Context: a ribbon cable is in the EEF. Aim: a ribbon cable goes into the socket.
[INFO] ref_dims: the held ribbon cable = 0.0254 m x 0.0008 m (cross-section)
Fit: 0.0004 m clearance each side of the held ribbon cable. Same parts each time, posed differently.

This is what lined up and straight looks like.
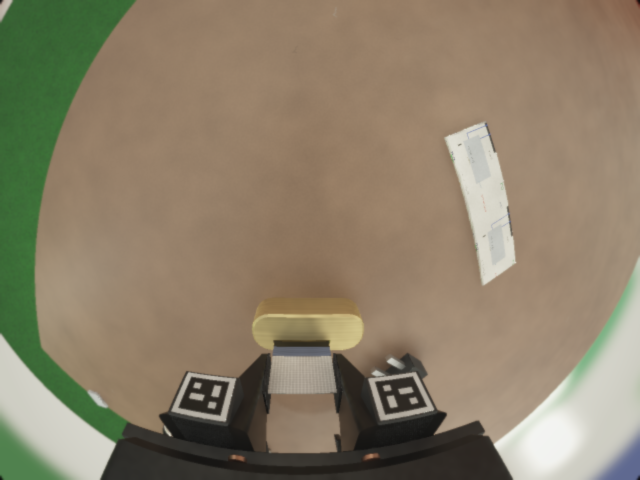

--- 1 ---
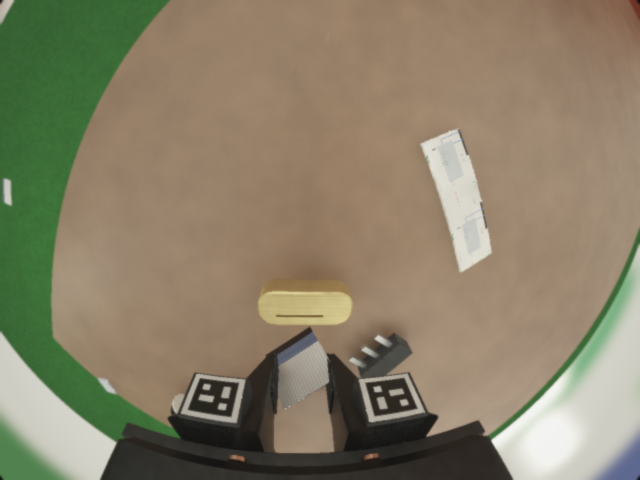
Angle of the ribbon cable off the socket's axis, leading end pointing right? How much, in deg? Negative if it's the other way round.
-18

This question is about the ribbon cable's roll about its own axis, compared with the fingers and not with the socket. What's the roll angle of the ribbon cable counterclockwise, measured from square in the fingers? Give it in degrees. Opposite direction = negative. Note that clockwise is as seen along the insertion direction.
31

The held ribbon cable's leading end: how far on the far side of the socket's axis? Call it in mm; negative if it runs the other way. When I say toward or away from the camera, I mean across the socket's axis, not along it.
-3

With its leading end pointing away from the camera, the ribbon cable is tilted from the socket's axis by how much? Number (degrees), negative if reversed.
-3
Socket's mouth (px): (299, 316)

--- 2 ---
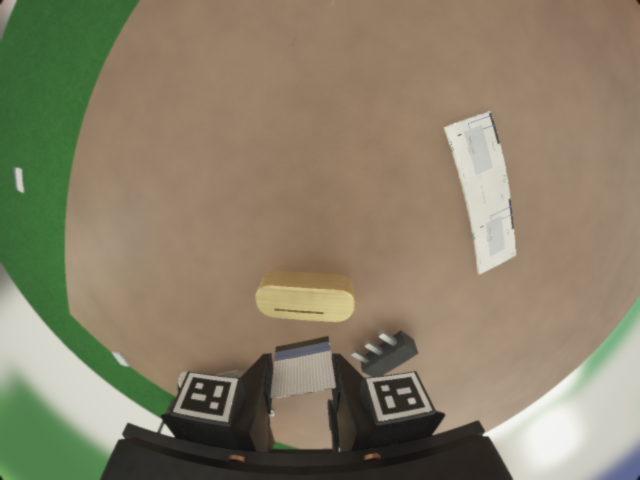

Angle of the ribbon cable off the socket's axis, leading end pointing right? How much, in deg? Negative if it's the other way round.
-5

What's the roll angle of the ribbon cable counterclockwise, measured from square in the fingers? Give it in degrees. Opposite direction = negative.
16

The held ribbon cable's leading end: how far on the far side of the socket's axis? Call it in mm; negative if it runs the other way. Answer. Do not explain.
1

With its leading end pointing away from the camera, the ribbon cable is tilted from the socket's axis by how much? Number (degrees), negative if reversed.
9
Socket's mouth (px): (298, 311)

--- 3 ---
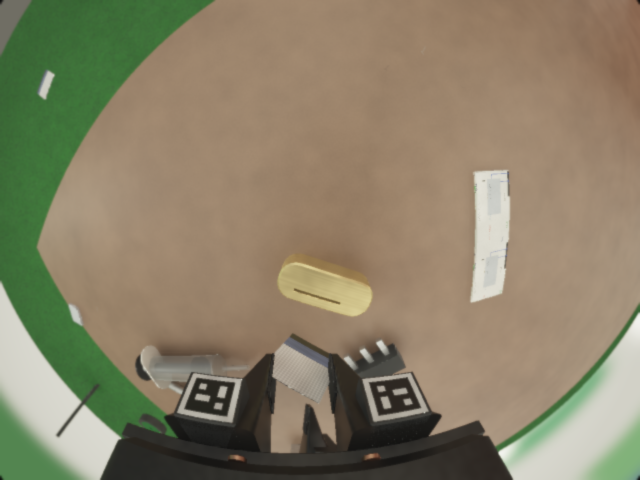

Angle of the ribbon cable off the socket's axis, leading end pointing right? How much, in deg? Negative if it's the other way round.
18

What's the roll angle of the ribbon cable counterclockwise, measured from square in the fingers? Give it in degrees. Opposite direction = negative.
-22

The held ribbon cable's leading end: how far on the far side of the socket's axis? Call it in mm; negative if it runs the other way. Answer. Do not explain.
13

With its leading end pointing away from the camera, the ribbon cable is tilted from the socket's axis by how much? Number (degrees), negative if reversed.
8
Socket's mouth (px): (317, 297)
